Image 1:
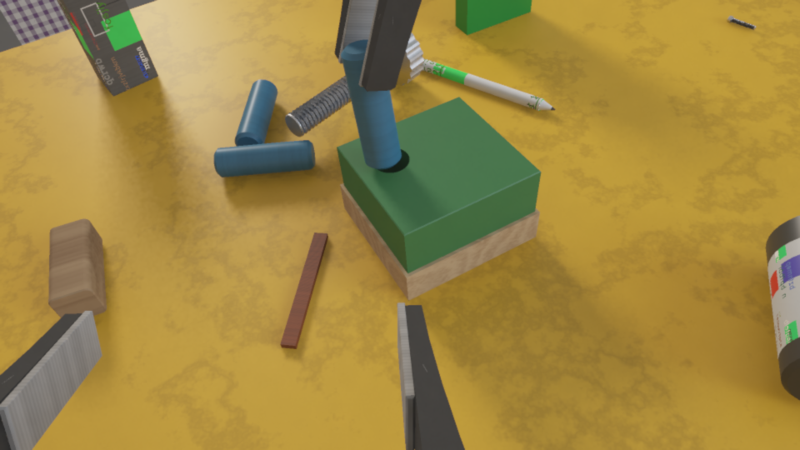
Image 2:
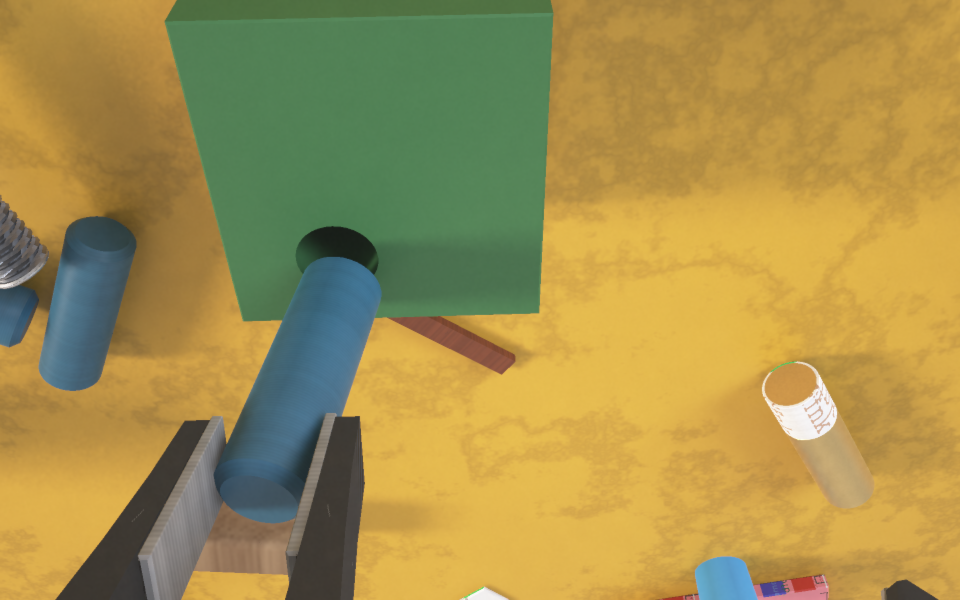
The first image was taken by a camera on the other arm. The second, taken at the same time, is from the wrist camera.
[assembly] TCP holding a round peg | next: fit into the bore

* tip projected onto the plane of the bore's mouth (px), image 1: [384, 165]
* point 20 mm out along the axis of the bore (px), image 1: [387, 128]
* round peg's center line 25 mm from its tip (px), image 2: [312, 363]
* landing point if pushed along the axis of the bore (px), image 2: [345, 274]
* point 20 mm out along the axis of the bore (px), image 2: [327, 321]
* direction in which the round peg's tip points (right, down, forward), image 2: [0.14, -0.66, 0.74]
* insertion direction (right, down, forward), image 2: [-0.03, -0.66, 0.75]
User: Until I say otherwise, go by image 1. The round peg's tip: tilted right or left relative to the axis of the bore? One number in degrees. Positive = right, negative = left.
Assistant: 4
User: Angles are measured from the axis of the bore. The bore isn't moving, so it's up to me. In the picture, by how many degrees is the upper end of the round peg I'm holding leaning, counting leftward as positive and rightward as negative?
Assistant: 4°
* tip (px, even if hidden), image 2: [344, 282]
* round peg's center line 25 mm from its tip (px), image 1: [374, 115]
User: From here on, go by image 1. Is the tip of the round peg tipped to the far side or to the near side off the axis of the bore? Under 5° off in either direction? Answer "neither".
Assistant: near side
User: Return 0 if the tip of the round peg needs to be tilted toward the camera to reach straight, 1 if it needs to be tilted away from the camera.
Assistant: 1
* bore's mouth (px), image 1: [391, 160]
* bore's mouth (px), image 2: [337, 259]
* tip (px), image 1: [383, 161]
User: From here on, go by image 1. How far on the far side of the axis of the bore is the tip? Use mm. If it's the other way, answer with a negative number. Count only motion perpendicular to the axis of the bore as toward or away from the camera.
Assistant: -3
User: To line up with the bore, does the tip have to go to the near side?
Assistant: no
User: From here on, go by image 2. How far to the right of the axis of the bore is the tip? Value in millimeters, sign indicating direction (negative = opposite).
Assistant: 2
